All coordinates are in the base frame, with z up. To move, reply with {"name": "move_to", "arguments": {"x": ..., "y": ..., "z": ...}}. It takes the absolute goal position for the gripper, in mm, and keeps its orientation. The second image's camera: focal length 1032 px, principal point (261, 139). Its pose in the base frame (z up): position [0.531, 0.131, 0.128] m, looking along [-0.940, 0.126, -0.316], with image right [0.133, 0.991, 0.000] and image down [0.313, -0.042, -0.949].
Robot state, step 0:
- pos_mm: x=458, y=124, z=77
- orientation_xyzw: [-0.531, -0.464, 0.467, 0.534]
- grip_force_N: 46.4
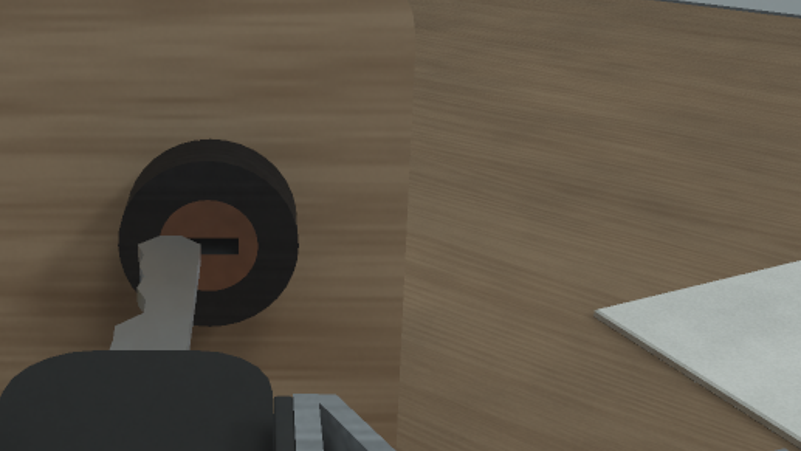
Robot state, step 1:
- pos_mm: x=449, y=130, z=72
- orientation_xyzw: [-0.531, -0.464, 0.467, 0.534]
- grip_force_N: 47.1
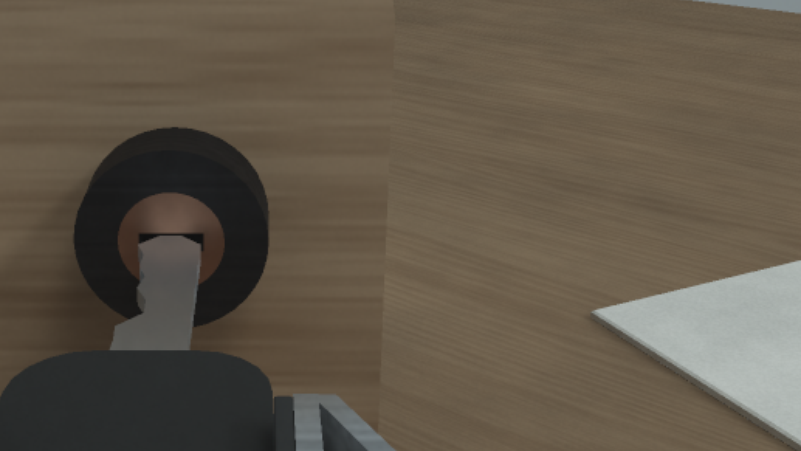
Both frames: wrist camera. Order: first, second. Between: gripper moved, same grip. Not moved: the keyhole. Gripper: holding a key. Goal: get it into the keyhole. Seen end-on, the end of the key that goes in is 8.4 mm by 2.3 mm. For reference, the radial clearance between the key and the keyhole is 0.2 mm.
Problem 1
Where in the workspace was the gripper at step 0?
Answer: x=458, y=124, z=77
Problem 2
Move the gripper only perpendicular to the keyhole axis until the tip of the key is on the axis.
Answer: {"name": "move_to", "arguments": {"x": 449, "y": 130, "z": 72}}
